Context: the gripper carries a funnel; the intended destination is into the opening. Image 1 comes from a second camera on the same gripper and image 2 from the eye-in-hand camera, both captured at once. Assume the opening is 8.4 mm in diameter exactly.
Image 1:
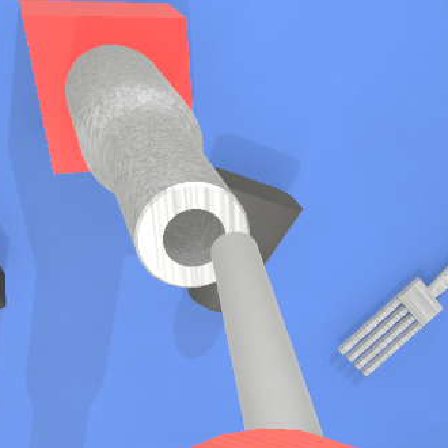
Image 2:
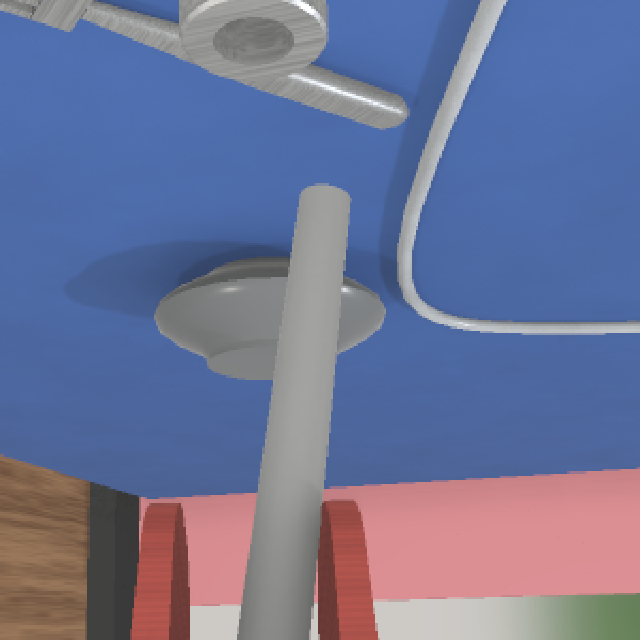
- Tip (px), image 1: (234, 251)
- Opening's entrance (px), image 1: (194, 238)
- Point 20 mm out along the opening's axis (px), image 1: (236, 315)
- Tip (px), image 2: (325, 198)
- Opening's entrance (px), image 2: (253, 42)
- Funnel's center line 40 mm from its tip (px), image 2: (276, 610)
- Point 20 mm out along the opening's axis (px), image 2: (257, 223)
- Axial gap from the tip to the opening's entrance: 18.2 mm
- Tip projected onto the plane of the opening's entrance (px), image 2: (319, 31)
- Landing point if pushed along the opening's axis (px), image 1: (195, 189)

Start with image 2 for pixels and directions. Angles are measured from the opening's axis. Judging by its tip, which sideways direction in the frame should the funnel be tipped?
Left

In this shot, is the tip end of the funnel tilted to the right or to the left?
It's tilted to the right.

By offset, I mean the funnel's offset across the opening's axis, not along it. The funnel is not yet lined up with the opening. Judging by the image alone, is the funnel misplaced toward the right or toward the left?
Toward the right

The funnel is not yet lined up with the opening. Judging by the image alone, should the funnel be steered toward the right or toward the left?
Toward the left

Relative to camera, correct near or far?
Far

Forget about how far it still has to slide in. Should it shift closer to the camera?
No

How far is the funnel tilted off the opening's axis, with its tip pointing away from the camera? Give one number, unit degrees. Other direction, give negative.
+5.6

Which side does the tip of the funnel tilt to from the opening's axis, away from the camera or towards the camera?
Away
